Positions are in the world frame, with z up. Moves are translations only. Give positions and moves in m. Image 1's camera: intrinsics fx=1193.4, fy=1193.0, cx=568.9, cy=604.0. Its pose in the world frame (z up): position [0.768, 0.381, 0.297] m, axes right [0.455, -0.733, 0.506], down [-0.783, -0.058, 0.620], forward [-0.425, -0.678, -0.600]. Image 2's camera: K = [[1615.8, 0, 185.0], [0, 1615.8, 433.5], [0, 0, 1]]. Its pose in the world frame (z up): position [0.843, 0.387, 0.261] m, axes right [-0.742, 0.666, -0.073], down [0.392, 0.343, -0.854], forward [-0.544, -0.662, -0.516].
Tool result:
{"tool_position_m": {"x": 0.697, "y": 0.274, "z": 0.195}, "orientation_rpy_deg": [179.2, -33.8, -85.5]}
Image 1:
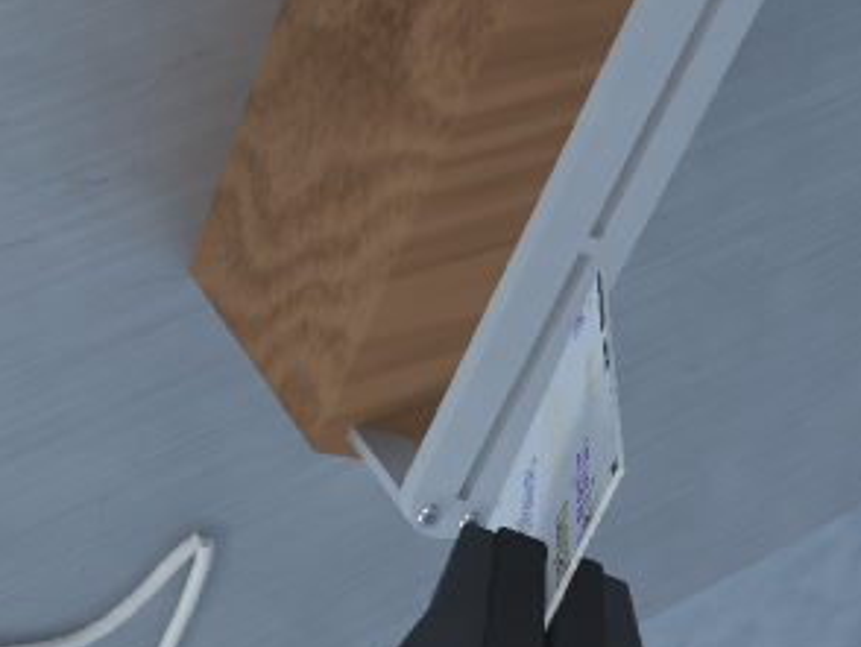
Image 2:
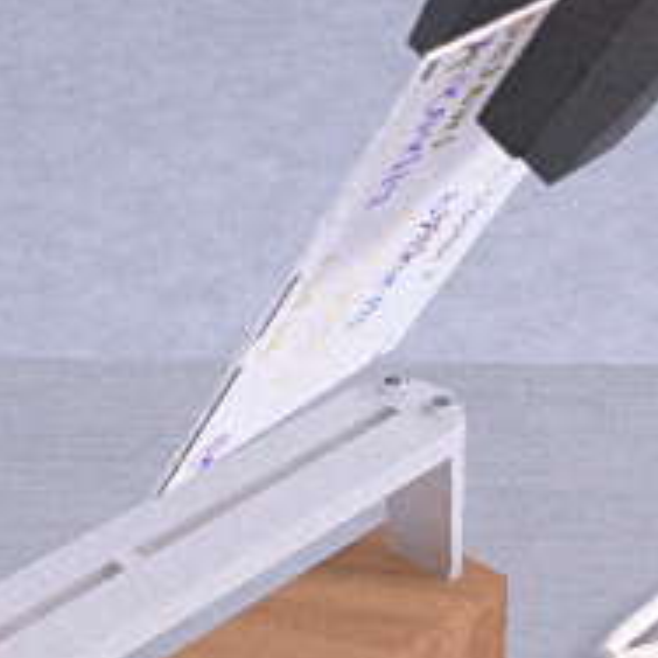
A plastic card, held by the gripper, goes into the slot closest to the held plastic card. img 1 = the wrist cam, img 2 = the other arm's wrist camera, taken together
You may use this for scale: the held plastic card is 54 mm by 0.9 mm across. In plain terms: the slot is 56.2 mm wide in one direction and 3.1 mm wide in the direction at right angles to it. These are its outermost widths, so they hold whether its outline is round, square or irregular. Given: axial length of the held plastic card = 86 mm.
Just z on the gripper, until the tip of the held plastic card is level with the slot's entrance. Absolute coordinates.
{"x": 0.697, "y": 0.274, "z": 0.181}
